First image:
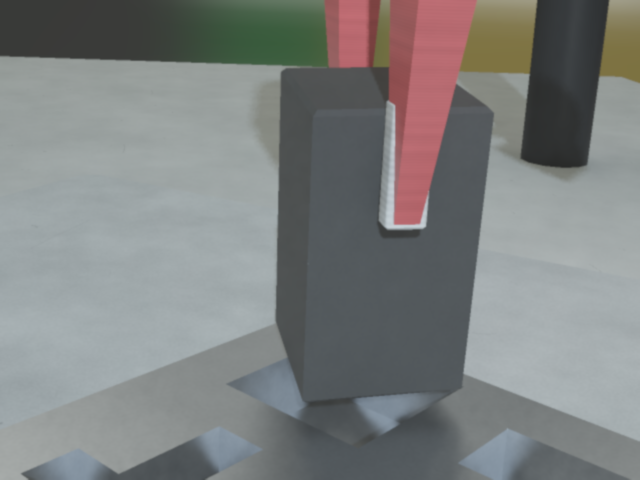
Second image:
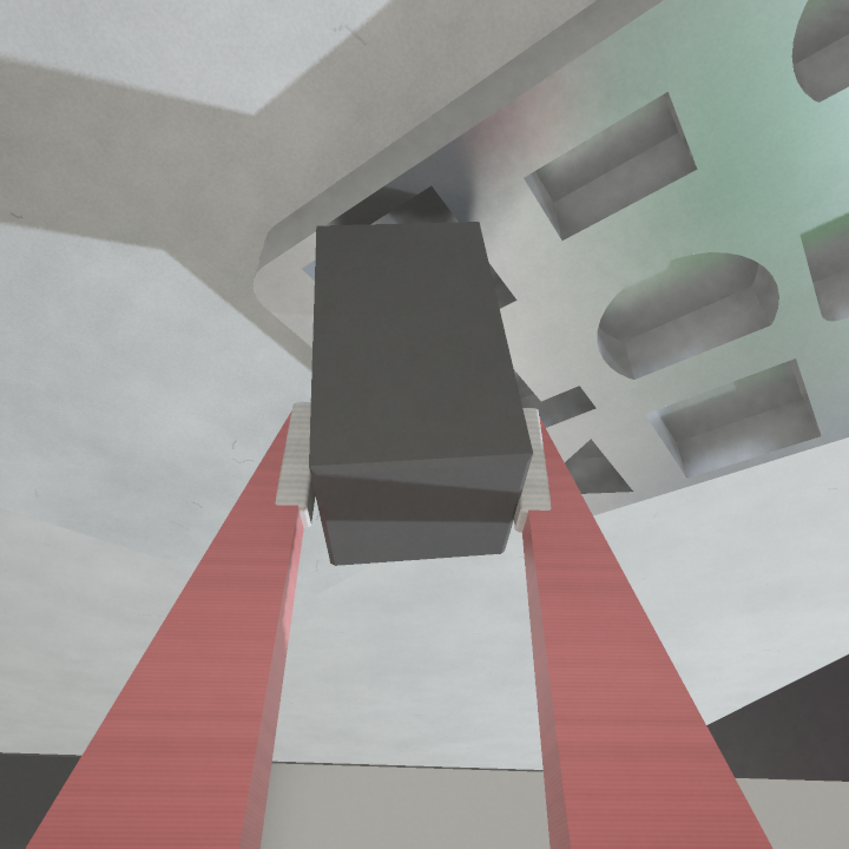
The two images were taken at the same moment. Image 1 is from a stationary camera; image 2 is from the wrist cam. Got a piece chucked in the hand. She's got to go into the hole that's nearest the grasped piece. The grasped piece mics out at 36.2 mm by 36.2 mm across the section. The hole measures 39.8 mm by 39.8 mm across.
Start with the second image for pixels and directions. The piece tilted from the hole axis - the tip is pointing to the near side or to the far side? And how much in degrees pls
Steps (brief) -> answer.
If it were straight, the piece would be seen about 39° from end-on
It's seen about 40° from end-on
Its back end leans 40 - 39 = 1° to the far side, so its tip points to the near side
So: Near side, 1 deg
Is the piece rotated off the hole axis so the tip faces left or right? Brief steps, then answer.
Tip at [398, 284]
50 mm back along its center line: [414, 451]
If it were straight, that would be at [389, 447]
The difference has a component of 24.7 px right
At about 5.09 px/mm, that's 24.7 / 5.09 = 4.9 mm
Its back end leans asin(4.9 / 50) = 6° that way, so its tip points left
So: Left
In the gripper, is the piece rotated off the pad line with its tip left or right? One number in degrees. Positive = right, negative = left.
-6
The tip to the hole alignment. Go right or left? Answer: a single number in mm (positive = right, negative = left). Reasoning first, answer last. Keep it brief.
Tip at [398, 284], hole at [411, 284]
Gap along the axis ≈ 5.8 mm
Pushed straight in, it lands at [399, 269]
Its miss has a component of 12.8 px left
Scale that way ≈ 3.92 px/mm
Offset = 12.8 / 3.92 = 3.3 mm
So: +3.3
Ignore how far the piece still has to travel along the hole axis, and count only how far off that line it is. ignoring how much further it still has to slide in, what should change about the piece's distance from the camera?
make it farther
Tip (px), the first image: [363, 356]
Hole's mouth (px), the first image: [345, 385]
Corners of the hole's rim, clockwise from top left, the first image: [225, 384], [336, 336], [463, 386], [358, 448]
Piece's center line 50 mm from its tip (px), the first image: [376, 155]
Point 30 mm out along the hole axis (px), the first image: [352, 265]
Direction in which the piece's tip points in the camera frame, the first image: [-0.04, 0.92, 0.40]
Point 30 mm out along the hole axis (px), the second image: [409, 369]
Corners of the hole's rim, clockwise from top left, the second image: [301, 268], [431, 185], [517, 300], [397, 360]
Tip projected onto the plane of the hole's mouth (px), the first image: [361, 378]
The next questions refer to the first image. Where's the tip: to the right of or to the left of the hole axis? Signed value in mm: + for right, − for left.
+3.6
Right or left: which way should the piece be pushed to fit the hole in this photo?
It should be pushed to the left.
